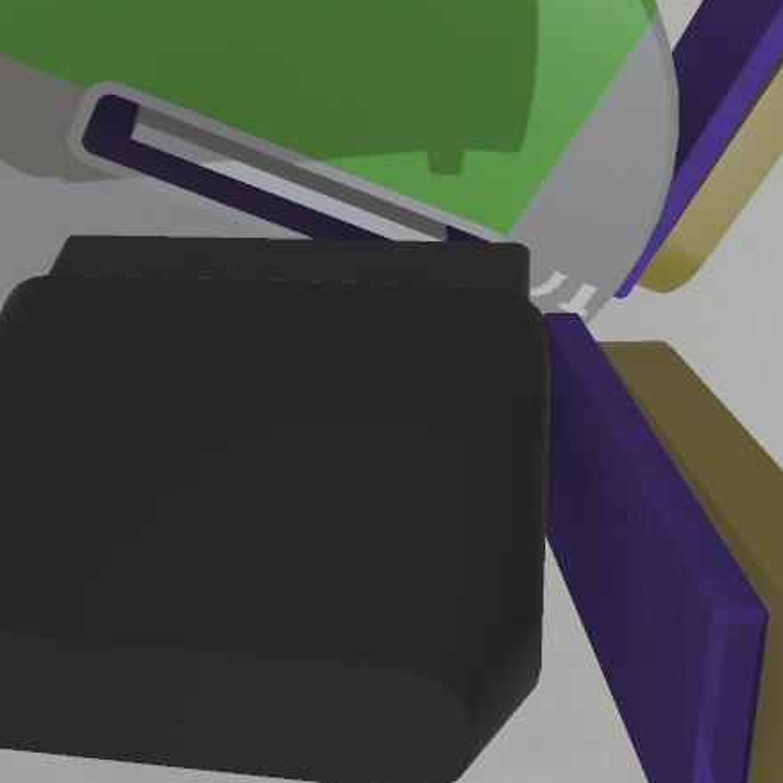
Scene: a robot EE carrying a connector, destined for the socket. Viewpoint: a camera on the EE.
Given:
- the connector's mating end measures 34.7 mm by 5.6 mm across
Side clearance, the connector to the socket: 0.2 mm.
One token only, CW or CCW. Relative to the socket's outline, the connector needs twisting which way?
CW

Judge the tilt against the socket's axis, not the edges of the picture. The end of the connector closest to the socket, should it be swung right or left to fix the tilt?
It should be swung left.

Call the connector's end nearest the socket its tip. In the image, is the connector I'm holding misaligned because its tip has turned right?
Yes

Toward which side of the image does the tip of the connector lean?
Right

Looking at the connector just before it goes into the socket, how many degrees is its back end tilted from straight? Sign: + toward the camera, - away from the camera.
+2.3°

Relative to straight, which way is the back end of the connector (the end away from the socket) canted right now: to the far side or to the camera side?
Camera side

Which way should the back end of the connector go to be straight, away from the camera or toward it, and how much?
Away from the camera, 2.3 degrees.

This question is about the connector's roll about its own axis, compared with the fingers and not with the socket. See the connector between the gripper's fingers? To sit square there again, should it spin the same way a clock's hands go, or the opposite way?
It should spin the same way as a clock's hands, by 5.8°.

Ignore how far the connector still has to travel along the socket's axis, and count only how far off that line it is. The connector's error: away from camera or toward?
Toward the camera.

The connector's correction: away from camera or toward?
Away from the camera.

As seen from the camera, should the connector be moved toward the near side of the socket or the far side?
far
